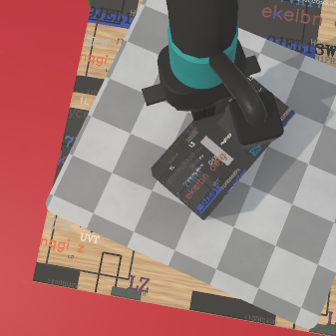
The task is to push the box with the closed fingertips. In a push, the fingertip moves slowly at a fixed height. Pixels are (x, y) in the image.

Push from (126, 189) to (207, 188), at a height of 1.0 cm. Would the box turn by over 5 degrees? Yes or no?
Yes
